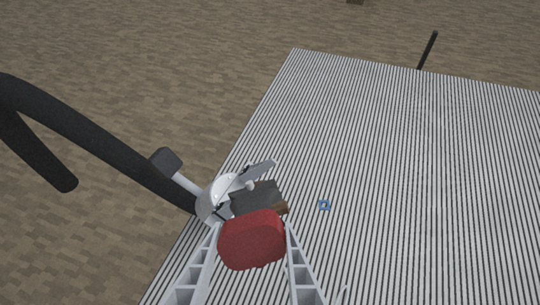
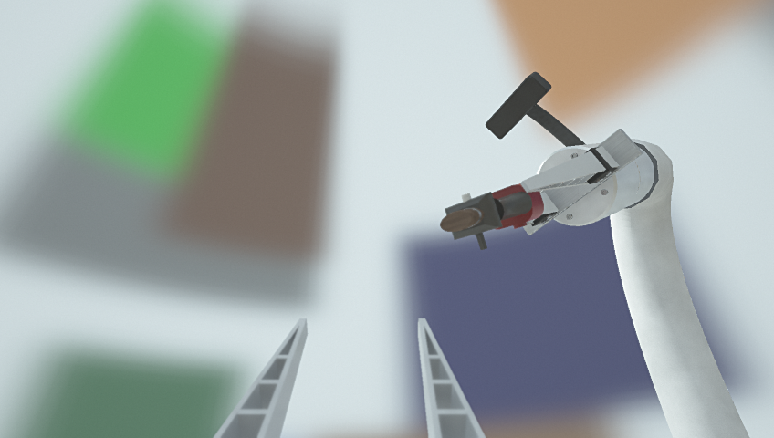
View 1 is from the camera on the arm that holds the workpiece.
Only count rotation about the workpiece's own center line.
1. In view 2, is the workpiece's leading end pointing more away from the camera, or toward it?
toward
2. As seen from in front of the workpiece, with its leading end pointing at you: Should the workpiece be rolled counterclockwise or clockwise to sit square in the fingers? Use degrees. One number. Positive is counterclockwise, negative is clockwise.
20
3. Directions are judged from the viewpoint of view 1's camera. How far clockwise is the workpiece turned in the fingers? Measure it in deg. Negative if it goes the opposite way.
-20
